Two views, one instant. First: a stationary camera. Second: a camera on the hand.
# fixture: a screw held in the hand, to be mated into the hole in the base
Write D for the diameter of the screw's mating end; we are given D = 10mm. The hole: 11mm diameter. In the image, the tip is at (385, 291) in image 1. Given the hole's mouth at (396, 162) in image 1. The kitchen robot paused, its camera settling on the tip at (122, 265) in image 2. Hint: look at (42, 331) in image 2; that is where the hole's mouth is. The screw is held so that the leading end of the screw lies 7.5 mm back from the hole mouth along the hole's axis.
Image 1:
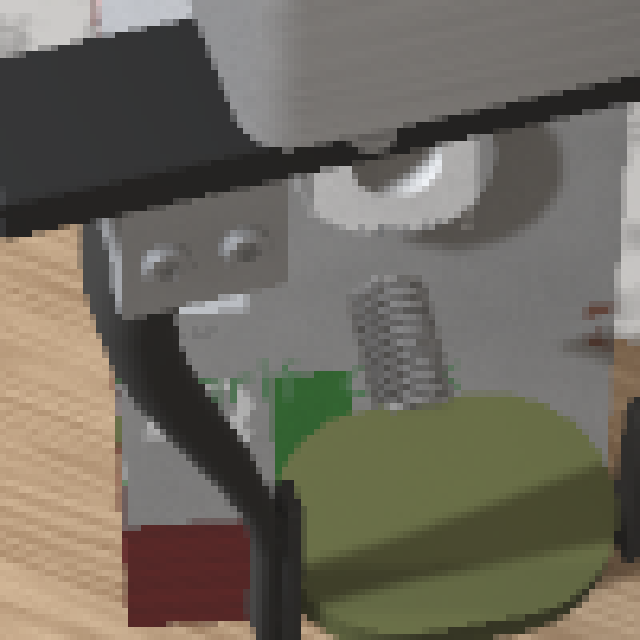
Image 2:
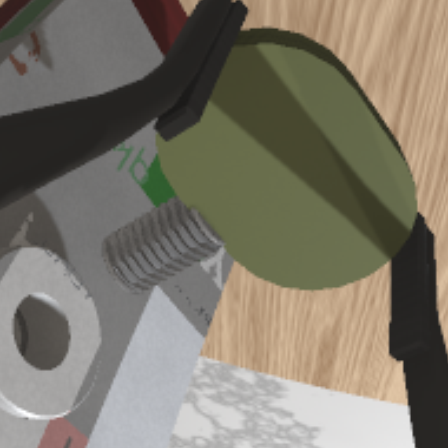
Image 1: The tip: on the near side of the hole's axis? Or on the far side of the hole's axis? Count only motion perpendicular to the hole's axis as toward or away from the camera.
far side
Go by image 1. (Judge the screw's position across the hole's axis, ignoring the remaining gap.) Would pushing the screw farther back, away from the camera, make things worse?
Yes
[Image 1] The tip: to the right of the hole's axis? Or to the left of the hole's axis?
left
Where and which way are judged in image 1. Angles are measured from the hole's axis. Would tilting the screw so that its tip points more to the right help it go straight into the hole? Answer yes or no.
yes
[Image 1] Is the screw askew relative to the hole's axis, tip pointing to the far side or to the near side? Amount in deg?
near side, 21 degrees
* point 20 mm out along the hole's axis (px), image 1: (415, 276)
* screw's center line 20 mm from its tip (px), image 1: (422, 441)
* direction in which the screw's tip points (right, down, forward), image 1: [-0.17, -0.84, 0.51]
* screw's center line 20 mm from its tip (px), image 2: (228, 204)
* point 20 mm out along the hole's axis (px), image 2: (143, 326)
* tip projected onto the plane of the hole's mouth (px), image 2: (88, 269)
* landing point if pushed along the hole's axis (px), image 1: (379, 249)
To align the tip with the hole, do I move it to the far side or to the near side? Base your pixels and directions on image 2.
near side
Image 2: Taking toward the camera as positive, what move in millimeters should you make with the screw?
11 mm
